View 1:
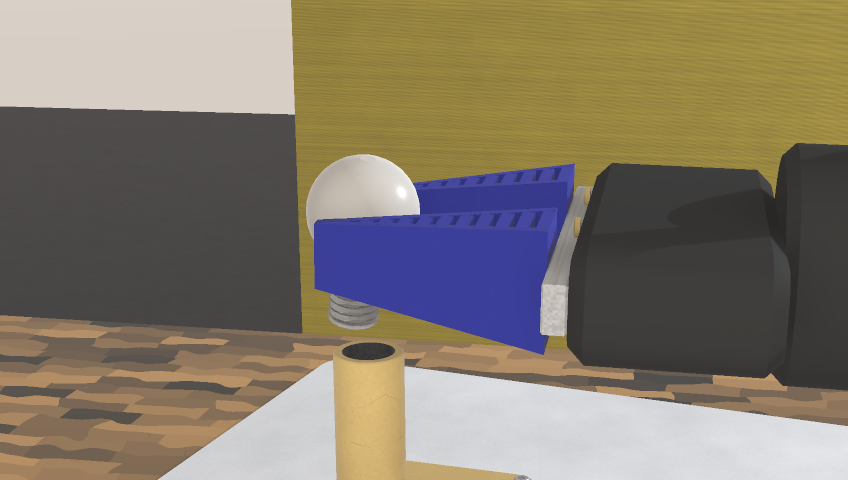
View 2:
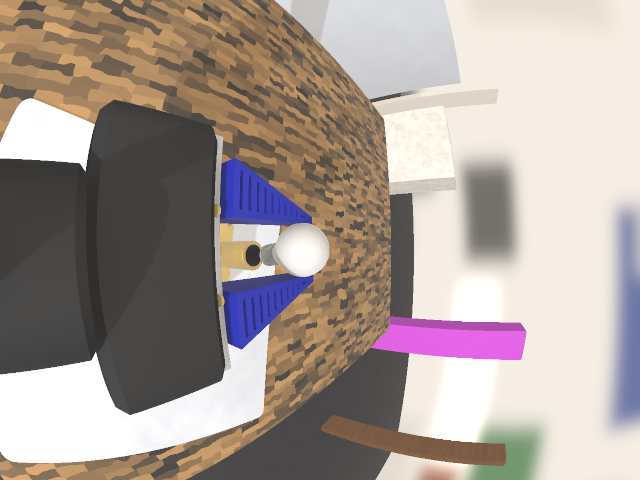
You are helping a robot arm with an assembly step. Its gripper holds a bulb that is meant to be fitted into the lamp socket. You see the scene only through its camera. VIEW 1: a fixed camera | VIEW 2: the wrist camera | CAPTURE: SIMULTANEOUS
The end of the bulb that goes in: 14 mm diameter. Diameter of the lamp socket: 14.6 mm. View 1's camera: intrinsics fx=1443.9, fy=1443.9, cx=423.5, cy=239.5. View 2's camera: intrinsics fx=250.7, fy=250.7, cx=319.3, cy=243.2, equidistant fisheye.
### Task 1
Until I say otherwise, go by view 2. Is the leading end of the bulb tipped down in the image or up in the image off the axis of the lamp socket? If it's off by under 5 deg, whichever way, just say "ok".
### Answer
down
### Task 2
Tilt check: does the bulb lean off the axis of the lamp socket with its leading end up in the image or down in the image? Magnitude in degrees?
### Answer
down, 6 deg
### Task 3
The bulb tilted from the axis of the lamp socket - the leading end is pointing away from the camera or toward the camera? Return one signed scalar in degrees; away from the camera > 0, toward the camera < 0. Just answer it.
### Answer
8
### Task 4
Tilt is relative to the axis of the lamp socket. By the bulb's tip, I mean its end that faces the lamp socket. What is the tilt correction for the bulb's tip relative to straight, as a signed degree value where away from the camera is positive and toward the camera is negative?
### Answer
-8°
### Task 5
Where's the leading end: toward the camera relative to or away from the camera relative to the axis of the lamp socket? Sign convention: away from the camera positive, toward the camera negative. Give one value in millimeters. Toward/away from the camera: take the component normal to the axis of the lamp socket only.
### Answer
4.1
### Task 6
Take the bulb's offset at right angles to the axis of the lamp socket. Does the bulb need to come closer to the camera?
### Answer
Yes.
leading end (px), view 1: (353, 319)
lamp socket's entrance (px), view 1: (368, 351)
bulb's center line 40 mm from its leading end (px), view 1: (365, 181)
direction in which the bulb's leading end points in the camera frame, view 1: [-0.10, 0.92, 0.39]
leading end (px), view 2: (267, 255)
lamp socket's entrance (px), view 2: (253, 255)
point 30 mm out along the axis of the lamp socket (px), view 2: (288, 256)
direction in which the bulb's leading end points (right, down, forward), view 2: [-0.76, 0.13, 0.64]
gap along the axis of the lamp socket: 8.9 mm
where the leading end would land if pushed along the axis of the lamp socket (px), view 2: (258, 255)
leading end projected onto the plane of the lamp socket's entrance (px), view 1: (353, 350)
